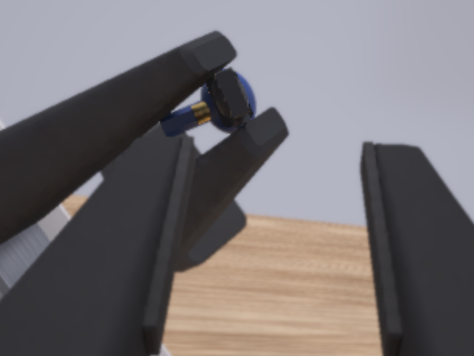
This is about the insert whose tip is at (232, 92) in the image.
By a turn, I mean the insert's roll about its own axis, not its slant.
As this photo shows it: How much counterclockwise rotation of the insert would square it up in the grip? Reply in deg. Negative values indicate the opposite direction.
+12

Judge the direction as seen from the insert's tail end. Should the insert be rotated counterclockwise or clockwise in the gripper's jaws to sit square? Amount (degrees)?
clockwise, 12°
